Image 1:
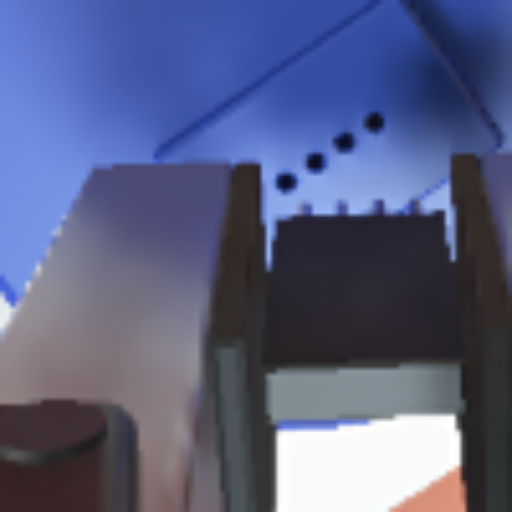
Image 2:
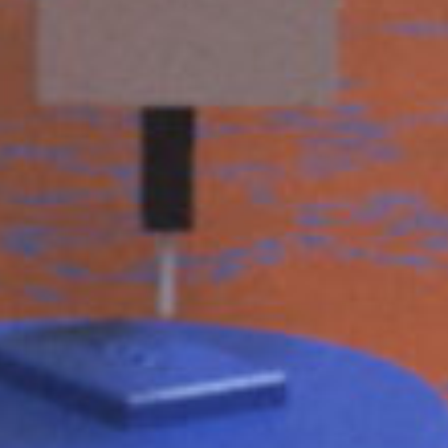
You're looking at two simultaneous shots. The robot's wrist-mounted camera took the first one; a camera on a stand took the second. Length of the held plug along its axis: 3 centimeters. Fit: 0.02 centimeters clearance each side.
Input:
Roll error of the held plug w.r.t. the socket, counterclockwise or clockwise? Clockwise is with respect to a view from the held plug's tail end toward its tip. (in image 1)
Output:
clockwise

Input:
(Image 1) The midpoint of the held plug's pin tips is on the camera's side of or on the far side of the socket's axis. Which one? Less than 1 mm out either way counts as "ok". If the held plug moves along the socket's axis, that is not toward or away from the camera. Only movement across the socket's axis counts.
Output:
far side

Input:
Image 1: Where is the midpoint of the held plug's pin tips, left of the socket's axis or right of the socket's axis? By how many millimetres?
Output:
right, 1.9 mm
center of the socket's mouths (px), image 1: [330, 152]
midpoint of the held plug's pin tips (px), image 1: [359, 206]
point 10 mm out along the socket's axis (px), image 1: [330, 199]
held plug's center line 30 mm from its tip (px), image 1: [365, 389]
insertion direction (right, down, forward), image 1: [-0.09, -0.40, 0.91]
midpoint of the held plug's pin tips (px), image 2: [165, 301]
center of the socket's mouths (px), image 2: [124, 355]
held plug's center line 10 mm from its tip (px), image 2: [166, 161]
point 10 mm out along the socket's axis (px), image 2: [125, 215]
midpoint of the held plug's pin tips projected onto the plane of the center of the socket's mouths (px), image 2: [165, 349]
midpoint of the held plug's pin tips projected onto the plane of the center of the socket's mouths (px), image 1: [359, 190]

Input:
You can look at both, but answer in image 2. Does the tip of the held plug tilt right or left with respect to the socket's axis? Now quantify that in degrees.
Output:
0°
